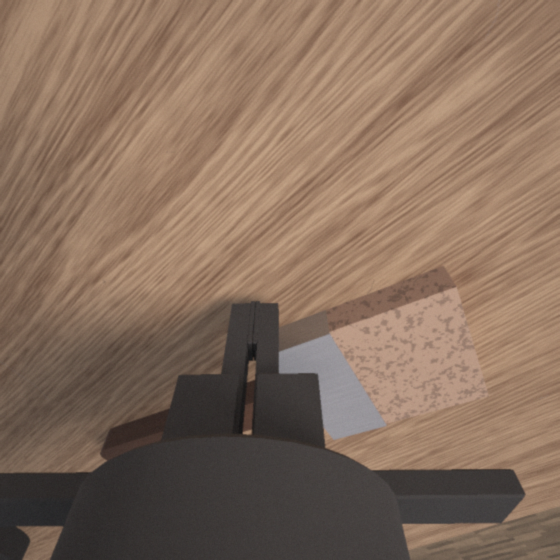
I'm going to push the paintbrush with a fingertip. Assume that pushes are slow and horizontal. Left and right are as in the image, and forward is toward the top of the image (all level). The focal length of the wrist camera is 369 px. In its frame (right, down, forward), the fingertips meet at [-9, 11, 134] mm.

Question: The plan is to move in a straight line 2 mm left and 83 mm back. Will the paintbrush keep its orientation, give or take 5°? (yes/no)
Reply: no
